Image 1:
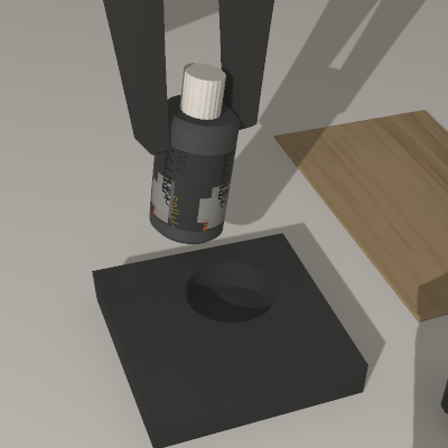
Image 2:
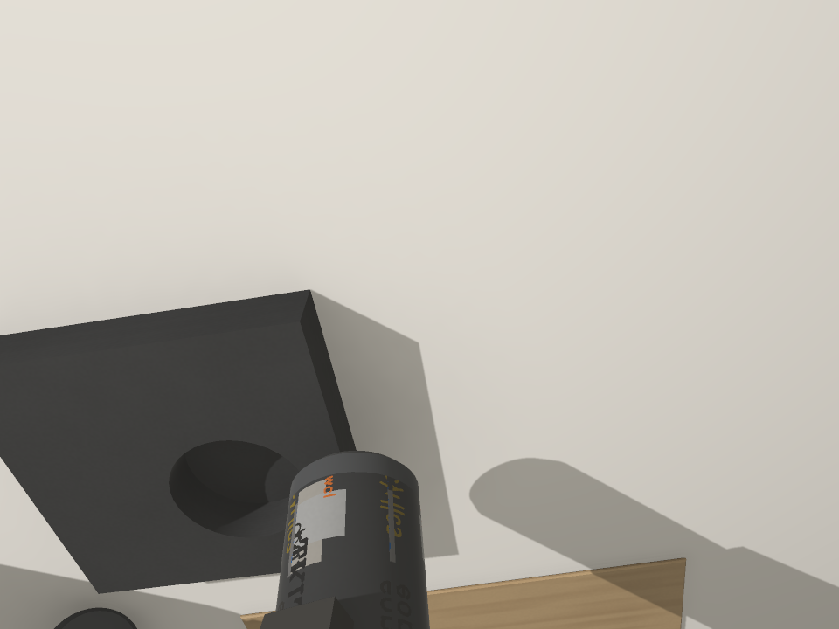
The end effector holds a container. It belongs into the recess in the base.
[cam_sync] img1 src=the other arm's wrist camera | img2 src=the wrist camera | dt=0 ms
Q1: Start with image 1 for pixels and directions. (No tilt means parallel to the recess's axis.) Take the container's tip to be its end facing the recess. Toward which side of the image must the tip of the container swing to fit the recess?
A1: Right
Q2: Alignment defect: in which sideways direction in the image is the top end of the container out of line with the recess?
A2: Right
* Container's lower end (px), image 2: (355, 483)
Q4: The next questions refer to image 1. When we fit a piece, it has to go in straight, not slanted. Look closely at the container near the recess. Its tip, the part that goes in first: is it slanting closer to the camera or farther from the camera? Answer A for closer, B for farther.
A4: A
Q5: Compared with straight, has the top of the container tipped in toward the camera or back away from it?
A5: It has tipped 4 degrees back away from the camera.
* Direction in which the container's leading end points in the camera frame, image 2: [-0.07, -0.63, 0.77]
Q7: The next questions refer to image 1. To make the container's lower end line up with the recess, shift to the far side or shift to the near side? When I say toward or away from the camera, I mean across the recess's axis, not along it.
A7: Near side
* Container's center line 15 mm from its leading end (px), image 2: (354, 552)
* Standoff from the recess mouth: 8 mm
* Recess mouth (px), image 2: (239, 491)
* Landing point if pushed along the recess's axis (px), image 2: (358, 455)
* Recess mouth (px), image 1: (230, 291)
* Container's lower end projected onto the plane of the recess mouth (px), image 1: (187, 245)
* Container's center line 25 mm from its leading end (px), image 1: (194, 161)
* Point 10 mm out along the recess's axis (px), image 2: (227, 528)
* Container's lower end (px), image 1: (186, 226)
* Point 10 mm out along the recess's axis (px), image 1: (230, 268)
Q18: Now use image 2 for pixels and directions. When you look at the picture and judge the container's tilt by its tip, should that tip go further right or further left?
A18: The tip should go further right.
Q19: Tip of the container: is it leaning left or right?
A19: Left.
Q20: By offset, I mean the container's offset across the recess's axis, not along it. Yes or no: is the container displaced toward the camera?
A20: Yes
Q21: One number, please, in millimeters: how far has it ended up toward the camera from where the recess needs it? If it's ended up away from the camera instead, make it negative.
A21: +18 mm
